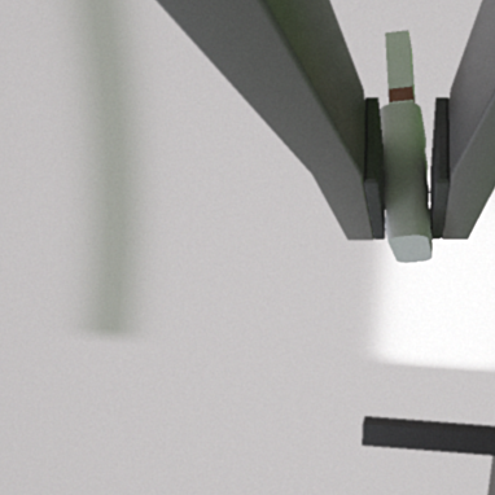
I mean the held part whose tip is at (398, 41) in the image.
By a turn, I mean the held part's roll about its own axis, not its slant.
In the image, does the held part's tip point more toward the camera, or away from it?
Away
